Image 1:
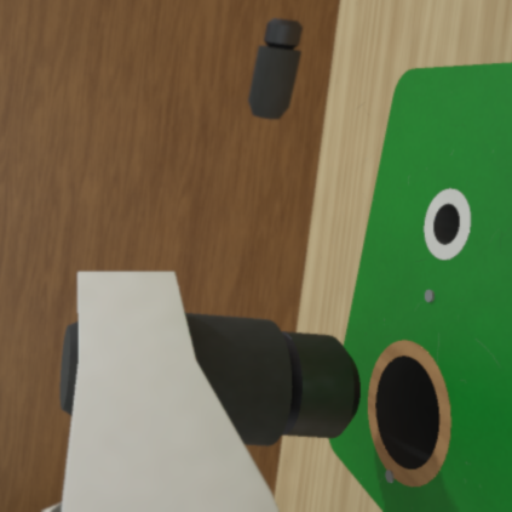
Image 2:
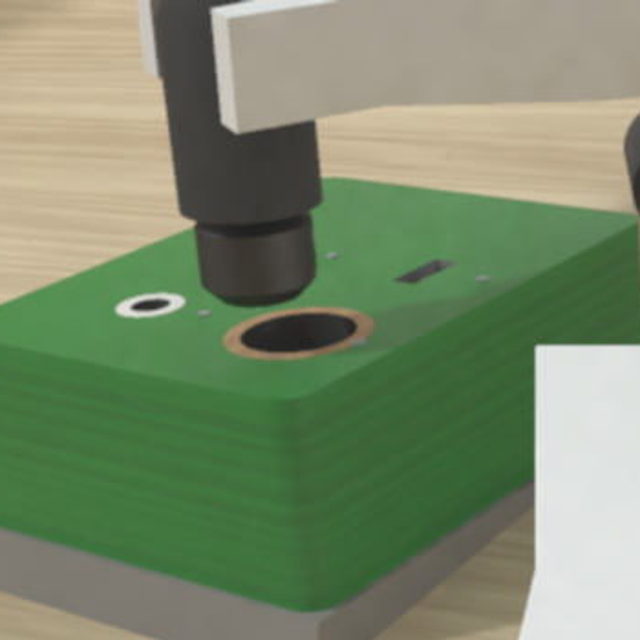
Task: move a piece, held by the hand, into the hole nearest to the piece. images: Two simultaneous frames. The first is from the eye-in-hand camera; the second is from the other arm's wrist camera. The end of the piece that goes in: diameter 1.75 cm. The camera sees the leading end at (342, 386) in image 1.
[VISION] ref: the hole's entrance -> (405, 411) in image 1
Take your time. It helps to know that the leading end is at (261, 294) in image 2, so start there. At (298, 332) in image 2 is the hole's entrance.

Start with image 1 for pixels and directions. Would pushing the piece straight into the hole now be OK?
Not yet. Move the piece 3.1 mm toward the bottom of the picture and 5.6 mm toward the viewer. Then slide it straight in.
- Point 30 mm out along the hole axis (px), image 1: (231, 395)
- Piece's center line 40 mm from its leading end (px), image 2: (231, 25)
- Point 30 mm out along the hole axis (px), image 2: (274, 141)
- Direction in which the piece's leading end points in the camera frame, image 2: [0.05, 0.91, 0.42]
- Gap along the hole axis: 8.1 mm
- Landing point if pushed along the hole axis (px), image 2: (268, 345)
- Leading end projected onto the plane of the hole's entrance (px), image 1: (386, 390)

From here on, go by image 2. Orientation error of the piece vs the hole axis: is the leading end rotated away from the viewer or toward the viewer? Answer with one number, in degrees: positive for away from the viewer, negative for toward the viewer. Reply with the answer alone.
0
